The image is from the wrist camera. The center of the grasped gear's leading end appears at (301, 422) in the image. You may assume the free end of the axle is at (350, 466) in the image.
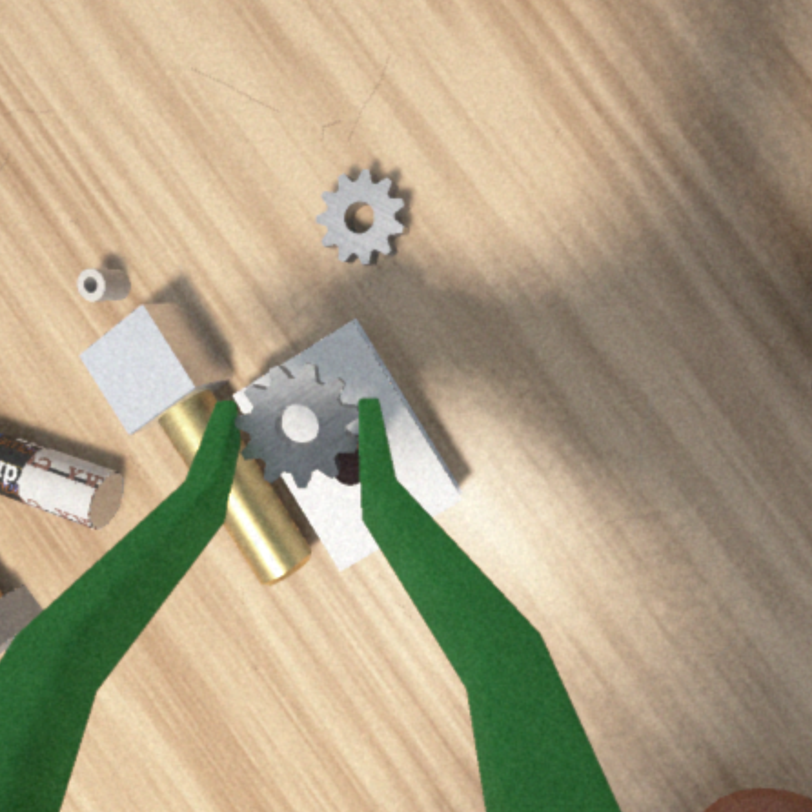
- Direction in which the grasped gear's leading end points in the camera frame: [0.08, -0.09, 0.99]

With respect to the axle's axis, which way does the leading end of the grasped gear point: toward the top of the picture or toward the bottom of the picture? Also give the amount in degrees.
Up, 2.3°

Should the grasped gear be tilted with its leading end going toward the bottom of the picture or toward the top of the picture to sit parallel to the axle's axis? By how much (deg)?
Down, 2.3°

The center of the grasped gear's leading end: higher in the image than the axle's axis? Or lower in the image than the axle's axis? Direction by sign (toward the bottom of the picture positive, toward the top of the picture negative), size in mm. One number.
-10
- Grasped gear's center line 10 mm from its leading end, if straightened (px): (296, 424)
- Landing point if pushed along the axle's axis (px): (302, 421)

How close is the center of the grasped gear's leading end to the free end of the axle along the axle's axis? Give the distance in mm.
Hard to tell when looking along the axis: probably 0 to 6 mm. A side view would settle it.
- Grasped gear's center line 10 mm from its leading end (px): (297, 426)
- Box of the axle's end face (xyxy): [330, 447, 369, 485]

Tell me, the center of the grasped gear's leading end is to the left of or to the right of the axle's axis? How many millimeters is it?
Left, 11 mm
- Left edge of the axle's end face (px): (330, 466)
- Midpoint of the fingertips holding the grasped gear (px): (298, 422)
